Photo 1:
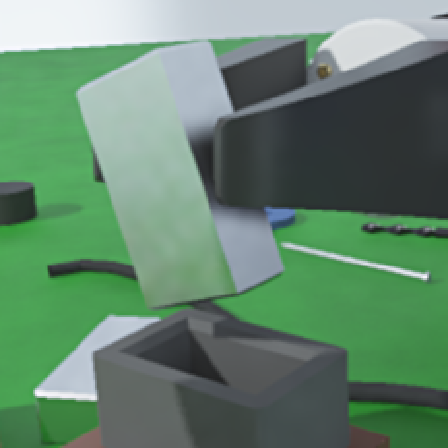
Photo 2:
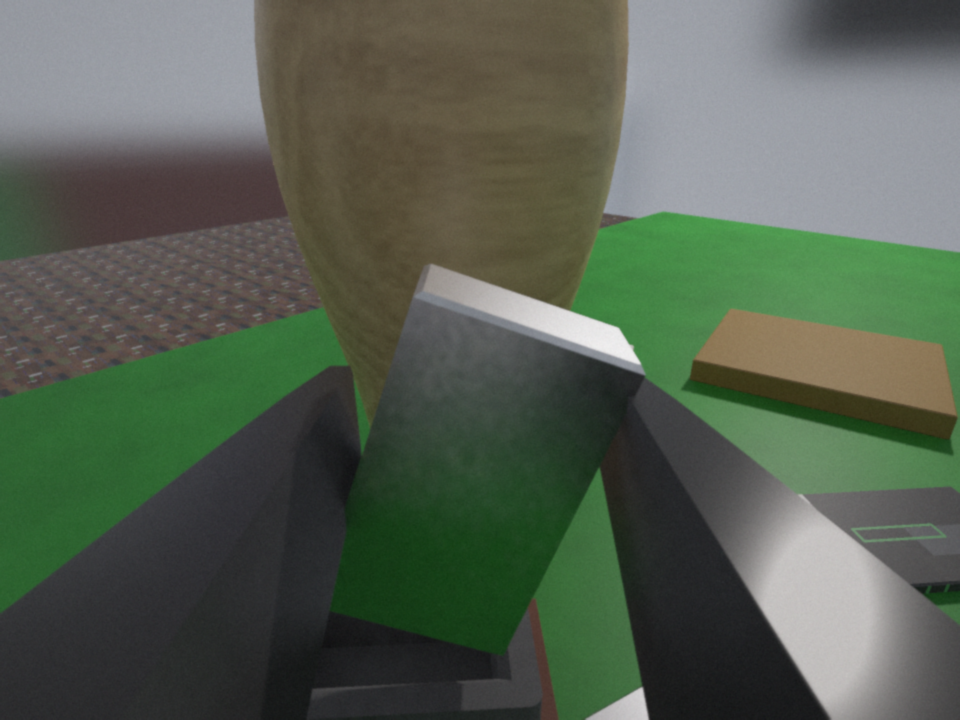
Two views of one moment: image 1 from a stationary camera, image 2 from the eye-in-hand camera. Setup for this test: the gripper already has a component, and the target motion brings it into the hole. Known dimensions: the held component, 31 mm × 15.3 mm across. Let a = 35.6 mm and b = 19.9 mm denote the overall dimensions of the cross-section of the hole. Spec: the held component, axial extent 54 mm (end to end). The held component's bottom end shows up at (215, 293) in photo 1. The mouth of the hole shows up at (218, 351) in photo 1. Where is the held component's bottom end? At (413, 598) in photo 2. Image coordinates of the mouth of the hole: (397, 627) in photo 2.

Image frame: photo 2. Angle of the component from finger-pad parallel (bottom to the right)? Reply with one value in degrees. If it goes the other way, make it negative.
-19
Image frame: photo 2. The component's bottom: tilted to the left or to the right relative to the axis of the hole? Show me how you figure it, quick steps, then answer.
Bottom at (413, 598)
50 mm back along its center line: (520, 337)
If it were straight, that would be at (397, 320)
The difference has a component of 120.5 px to the right
At about 7.31 px/mm, that's 120.5 / 7.31 = 16.5 mm
Its rear end leans asin(16.5 / 50) = 19° that way, so its bottom points to the left
Final answer: left
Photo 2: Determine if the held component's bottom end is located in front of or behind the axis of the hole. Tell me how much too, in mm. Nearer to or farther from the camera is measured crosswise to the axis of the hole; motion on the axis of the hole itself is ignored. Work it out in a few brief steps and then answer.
Photo 2: bottom at (413, 598), hole at (397, 627)
Photo 1: bottom at (215, 293), hole at (218, 351)
Let g be the gap along the axis, d the offset away from photo 2's camera, and s the offset to the right in photo 2
s ≈ 3.2 mm
In photo 2 it looks 4.1 mm out along the axis: 0.67 g + 0.74 d - 0.01 s = 4.1
In photo 1 it looks 13.0 mm out along the axis: 0.91 g - 0.33 d + 0.24 s = 13.0
Solving: g = 11.6 mm, d = -5.0 mm
Final answer: in front, 5.0 mm
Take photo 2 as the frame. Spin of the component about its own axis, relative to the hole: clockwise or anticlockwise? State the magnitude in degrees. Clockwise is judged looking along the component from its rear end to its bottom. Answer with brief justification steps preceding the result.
Across its bottom, its midline runs from (329, 575) to (495, 620)
Matched to the hole, that would run from (327, 580) to (494, 615)
So it's rolled about 4° clockwise
Final answer: clockwise, 4°
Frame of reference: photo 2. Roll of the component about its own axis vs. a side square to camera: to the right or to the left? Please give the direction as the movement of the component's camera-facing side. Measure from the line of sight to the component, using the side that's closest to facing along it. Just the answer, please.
right
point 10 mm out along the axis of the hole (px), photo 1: (215, 310)
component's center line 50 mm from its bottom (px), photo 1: (145, 82)
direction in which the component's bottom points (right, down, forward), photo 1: [0.31, 0.95, 0.06]
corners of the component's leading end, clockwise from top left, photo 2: (338, 547), (494, 590), (496, 653), (318, 607)
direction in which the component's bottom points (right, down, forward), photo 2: [-0.33, 0.87, 0.37]
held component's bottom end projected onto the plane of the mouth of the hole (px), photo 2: (416, 647)
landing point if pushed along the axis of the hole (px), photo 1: (218, 341)
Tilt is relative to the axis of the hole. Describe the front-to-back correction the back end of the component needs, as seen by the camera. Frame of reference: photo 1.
Leaning toward the camera
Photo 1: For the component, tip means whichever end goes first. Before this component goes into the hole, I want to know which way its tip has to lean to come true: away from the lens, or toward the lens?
Away from the lens
